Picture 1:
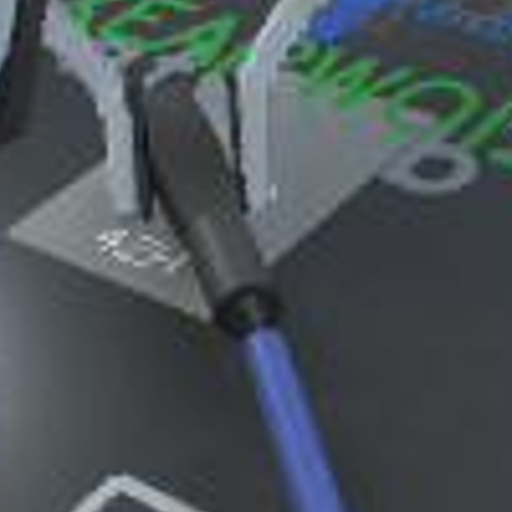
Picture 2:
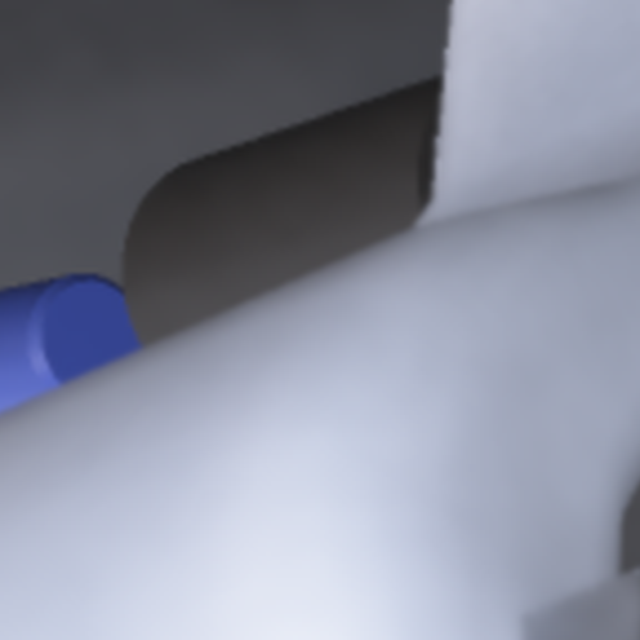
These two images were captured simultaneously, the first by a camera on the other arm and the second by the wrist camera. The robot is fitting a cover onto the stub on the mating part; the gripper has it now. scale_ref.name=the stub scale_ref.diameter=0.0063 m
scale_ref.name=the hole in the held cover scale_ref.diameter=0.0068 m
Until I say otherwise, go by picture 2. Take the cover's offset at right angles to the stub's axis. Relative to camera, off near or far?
Far
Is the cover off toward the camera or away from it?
away
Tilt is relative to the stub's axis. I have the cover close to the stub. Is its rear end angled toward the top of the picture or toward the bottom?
Top
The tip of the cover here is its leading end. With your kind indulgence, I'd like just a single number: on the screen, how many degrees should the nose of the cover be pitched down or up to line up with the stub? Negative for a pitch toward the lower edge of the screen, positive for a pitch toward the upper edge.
+3°
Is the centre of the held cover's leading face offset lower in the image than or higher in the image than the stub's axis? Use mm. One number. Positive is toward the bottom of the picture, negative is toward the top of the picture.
-1.3
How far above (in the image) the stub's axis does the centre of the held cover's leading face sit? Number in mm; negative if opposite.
+1.3
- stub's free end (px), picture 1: [263, 343]
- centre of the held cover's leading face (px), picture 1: [249, 312]
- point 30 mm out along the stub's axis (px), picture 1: [227, 233]
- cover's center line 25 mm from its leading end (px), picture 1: [213, 228]
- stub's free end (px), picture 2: [92, 339]
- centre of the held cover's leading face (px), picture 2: [231, 282]
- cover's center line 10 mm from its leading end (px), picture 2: [364, 244]
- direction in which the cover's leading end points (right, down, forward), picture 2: [-0.69, 0.23, 0.68]
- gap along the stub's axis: 9.9 mm
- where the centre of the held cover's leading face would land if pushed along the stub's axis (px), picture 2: [104, 308]
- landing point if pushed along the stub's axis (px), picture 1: [262, 351]
